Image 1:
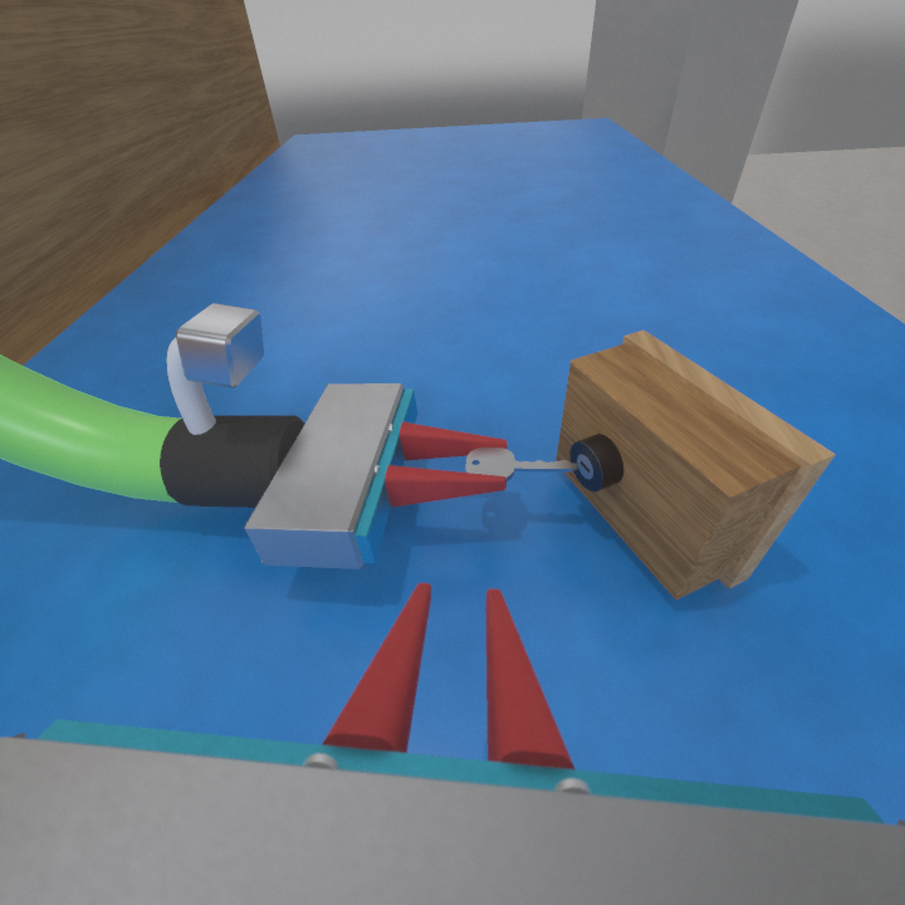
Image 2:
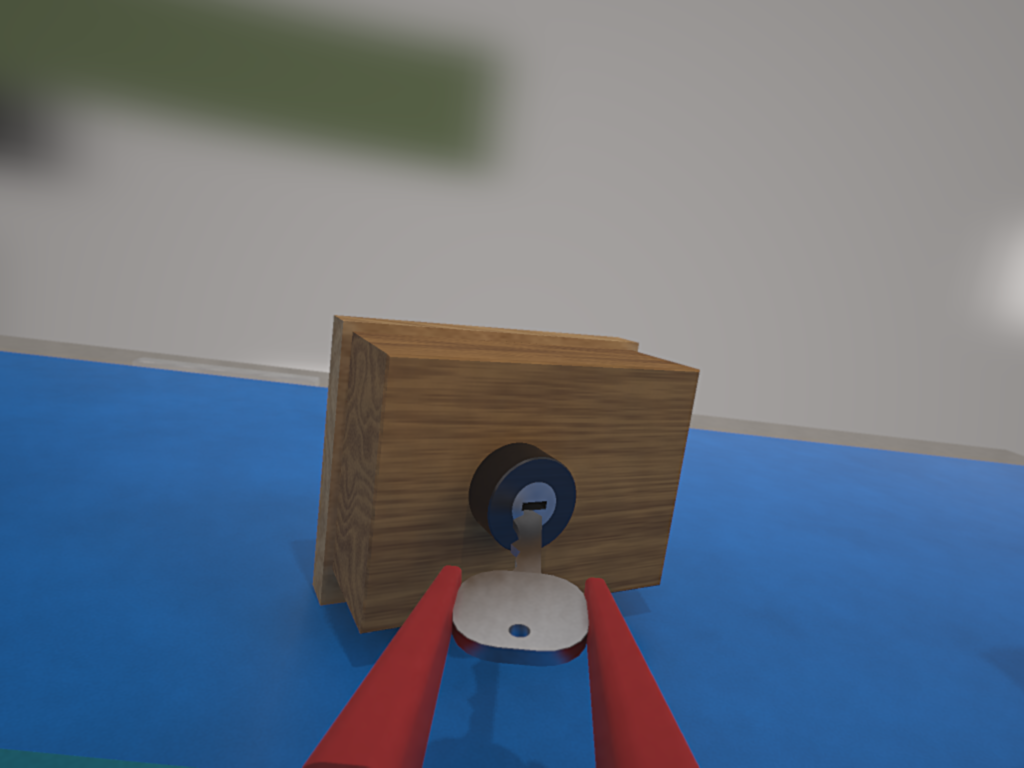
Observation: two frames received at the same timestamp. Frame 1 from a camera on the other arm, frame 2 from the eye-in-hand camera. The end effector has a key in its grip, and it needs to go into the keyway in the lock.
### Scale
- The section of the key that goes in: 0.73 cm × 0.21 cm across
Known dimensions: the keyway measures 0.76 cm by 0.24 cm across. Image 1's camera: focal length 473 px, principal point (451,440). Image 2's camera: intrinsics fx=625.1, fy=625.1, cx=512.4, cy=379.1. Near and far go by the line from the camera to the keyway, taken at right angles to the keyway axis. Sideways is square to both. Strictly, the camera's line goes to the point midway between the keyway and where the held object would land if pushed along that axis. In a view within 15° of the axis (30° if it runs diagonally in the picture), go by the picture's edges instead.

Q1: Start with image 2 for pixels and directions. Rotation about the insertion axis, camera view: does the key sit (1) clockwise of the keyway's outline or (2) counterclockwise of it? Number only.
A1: 2
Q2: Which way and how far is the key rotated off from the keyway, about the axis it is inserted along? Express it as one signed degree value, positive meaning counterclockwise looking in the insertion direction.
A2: +5°
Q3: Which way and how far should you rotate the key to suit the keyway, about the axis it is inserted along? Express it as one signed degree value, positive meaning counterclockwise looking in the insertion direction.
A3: -5°
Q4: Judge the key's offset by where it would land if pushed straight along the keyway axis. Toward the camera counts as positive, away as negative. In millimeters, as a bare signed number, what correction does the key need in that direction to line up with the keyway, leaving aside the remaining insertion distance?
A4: -1.8
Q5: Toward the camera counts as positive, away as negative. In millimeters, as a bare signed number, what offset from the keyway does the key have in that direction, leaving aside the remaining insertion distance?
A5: 1.8
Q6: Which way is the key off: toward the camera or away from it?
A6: Toward the camera, 1.8 mm.
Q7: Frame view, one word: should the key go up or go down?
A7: up
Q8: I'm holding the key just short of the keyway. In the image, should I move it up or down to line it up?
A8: up
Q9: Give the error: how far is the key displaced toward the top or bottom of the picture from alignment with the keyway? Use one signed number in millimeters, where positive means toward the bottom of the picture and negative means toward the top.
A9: +2.7 mm
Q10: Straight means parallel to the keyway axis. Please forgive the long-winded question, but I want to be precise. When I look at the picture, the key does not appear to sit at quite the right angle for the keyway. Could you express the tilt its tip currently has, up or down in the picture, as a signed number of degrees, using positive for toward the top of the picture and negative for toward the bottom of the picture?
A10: +20°
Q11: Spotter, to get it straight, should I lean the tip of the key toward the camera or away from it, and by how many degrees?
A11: Toward the camera, 23°
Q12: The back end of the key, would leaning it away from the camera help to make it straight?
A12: Yes
